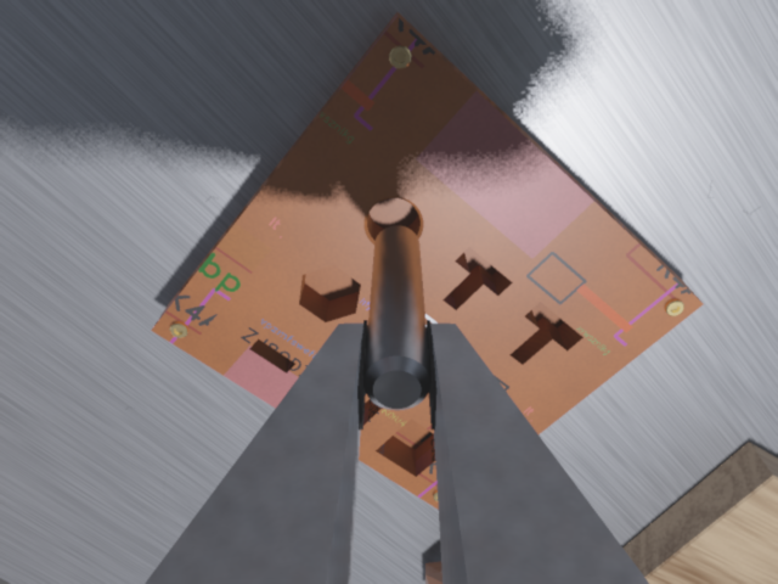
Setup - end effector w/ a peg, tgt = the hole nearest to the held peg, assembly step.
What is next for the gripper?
It's lined up and straight, so slide it straight in.
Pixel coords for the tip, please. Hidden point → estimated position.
(397, 244)
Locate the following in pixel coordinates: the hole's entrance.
(393, 224)
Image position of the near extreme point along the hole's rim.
(393, 199)
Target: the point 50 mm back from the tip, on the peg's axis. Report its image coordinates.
(397, 379)
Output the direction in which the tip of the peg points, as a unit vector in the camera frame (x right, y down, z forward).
[0.00, -0.48, 0.88]
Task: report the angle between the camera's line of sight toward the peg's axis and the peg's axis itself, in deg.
24°
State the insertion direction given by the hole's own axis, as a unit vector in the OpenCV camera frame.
[0.00, -0.48, 0.88]
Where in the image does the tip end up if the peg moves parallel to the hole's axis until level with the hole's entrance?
(397, 223)
